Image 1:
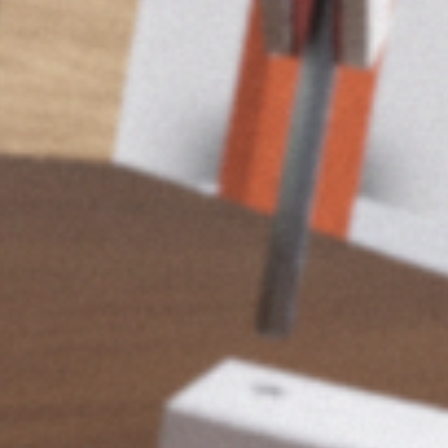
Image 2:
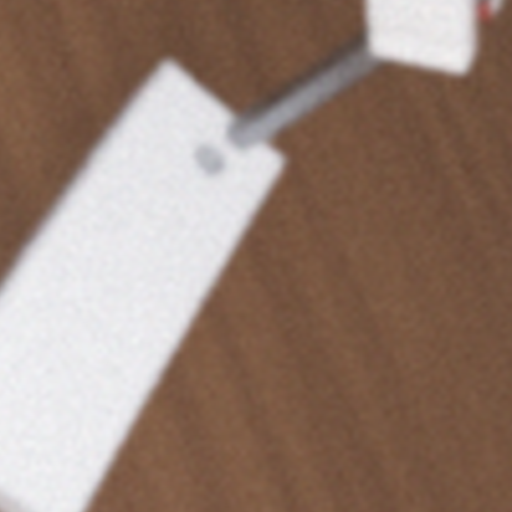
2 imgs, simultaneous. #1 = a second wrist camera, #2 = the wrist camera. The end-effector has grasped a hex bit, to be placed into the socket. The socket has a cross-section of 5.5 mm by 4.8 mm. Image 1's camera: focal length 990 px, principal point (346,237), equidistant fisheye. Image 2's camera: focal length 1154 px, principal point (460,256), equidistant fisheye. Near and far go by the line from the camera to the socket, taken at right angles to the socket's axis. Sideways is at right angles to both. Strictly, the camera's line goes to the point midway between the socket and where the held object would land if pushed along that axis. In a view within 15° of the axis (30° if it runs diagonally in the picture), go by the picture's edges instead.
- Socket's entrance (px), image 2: (210,160)
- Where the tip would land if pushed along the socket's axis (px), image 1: (262,388)
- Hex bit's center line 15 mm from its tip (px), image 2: (303,93)
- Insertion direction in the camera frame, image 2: [-0.64, 0.29, 0.71]

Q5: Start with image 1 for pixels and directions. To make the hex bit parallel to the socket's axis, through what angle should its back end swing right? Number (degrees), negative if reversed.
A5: 0

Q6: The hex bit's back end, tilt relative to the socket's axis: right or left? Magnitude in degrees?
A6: 0°
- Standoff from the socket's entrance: 7 mm
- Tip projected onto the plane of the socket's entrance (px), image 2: (212,157)

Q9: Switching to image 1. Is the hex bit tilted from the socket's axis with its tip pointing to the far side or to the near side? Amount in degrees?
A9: 2° to the near side

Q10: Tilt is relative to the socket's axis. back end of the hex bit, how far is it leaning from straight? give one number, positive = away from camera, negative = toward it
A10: +2°
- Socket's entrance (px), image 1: (266,389)
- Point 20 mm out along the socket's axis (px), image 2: (287,102)
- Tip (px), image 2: (239,137)

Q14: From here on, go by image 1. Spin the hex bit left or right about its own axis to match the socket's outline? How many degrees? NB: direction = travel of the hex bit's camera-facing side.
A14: Unclear from this view: somewhere between 11° left and 23° right. I'd look again from closer, or from another side.
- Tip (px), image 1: (271,334)

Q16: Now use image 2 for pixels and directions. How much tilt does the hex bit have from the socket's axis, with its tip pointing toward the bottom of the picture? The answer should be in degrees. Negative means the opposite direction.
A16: -2

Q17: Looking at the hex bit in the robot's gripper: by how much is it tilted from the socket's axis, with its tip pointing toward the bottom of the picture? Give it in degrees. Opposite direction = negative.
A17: -2
